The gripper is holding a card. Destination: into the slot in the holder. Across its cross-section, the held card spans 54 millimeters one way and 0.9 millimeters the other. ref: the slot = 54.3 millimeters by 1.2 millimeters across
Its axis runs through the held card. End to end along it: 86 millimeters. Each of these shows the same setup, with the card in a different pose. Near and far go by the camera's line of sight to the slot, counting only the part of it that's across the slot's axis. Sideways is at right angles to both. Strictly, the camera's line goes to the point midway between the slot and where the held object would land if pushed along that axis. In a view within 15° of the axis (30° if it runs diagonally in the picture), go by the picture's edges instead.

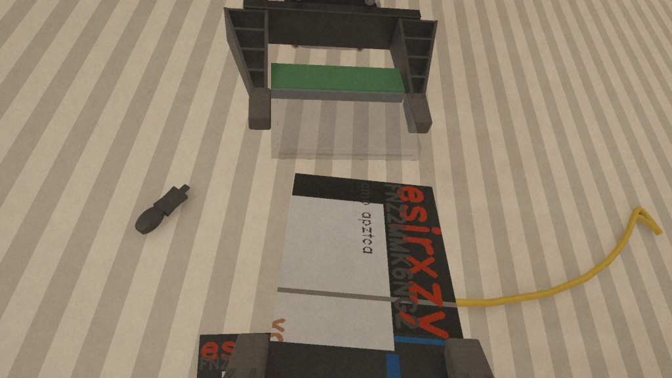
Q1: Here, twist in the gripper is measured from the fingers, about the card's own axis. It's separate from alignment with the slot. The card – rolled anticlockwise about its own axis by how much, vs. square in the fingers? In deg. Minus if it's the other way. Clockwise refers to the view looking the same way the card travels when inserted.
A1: -6
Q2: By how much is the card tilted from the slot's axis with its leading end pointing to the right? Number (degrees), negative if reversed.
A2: 5
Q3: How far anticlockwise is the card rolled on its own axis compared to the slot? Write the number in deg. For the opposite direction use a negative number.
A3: 0
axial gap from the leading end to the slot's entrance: 9 mm

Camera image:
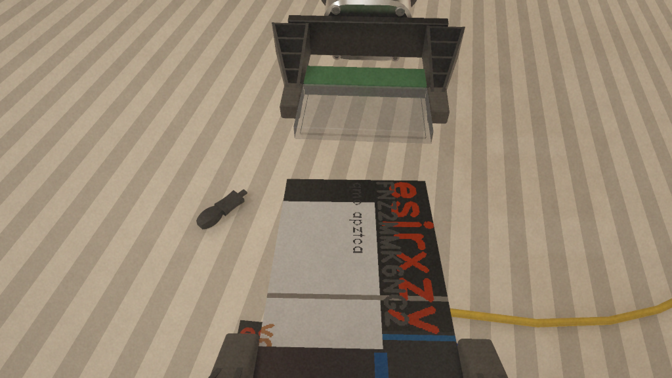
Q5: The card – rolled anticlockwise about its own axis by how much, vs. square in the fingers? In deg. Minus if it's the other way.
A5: 0
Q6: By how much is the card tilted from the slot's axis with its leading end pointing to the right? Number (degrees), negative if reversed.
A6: -2
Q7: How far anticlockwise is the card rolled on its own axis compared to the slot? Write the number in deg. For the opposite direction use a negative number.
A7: 0
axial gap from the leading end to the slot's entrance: 27 mm

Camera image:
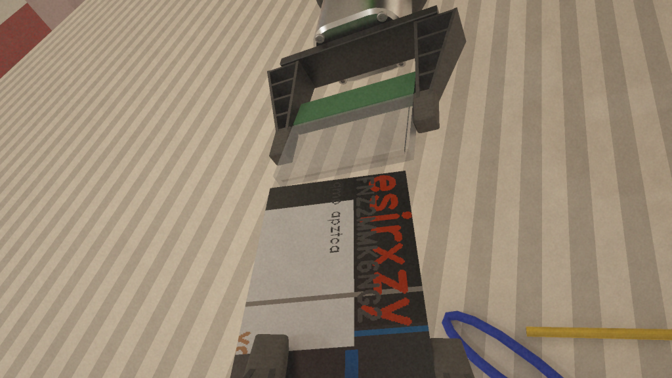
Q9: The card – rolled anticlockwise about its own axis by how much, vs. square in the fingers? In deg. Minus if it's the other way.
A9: 11
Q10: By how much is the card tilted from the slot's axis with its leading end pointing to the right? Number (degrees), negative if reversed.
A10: -8
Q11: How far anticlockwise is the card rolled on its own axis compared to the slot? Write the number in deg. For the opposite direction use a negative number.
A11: -13
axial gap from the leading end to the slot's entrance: 6 mm

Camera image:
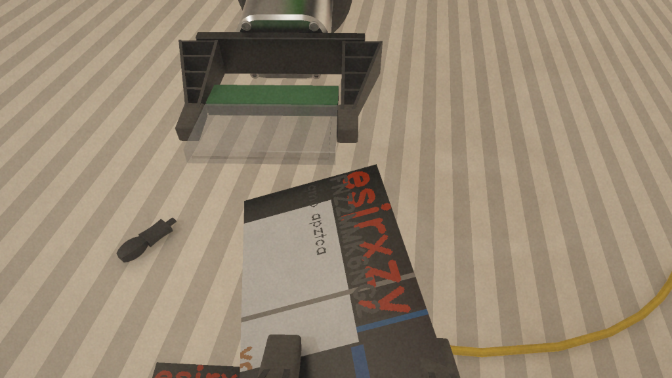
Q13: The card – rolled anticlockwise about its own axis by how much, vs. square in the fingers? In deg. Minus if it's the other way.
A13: 13
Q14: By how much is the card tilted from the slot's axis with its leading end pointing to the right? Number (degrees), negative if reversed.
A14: -9
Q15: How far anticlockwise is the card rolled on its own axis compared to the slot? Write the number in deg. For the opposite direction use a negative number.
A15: 13
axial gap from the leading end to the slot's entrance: 7 mm

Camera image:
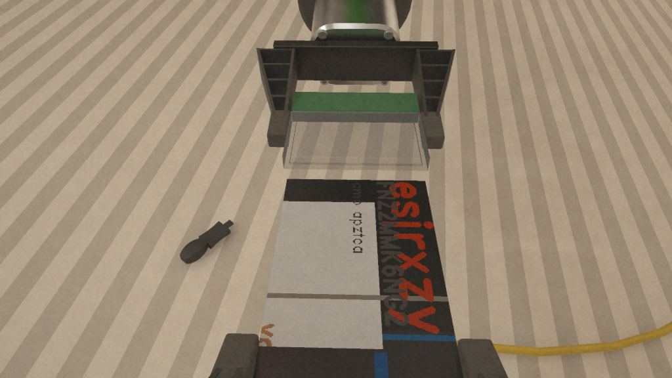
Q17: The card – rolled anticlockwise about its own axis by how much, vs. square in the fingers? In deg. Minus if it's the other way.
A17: 0
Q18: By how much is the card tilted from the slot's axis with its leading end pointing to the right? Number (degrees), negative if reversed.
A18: 0
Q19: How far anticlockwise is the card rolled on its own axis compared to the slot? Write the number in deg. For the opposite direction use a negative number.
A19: 0
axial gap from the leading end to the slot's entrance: 10 mm

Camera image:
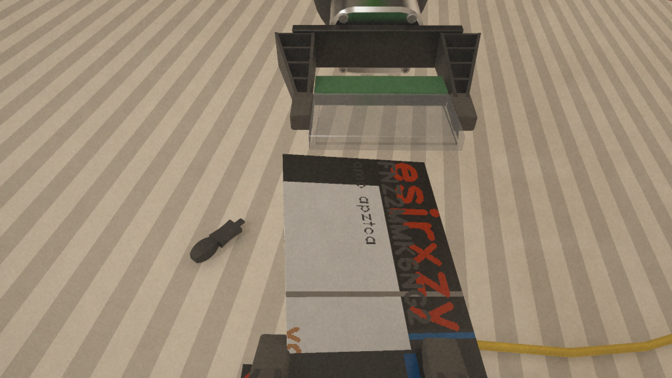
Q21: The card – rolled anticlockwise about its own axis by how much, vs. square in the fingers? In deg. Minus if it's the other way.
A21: -11
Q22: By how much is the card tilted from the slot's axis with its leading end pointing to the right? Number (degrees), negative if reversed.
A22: -5
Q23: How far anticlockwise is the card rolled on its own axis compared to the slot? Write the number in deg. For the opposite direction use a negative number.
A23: -10
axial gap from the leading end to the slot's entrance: 9 mm

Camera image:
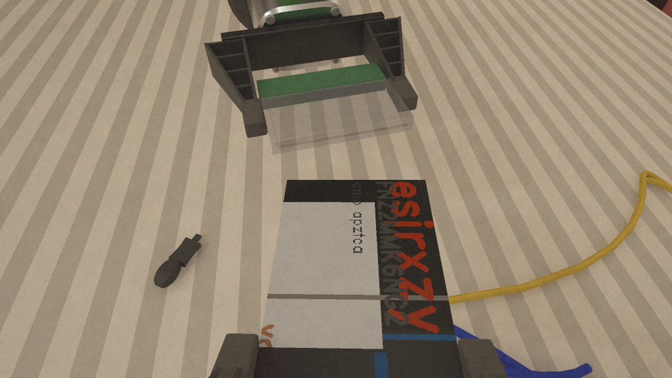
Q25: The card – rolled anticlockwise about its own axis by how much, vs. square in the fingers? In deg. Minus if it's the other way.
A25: 1
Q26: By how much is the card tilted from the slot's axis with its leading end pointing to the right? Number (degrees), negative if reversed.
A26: 15
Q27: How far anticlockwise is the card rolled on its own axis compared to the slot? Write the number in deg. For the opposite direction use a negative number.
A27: -1
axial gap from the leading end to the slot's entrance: 18 mm

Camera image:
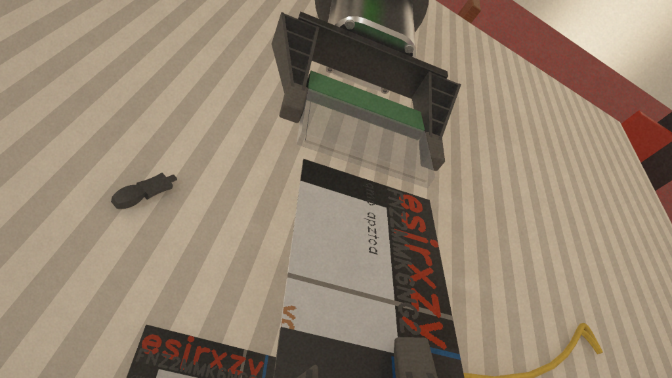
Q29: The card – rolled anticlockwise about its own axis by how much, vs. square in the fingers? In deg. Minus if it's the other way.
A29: -22
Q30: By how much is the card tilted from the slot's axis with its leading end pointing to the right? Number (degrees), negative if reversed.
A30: 0
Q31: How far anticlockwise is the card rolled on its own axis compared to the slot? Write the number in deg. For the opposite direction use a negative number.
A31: 0
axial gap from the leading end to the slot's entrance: 12 mm
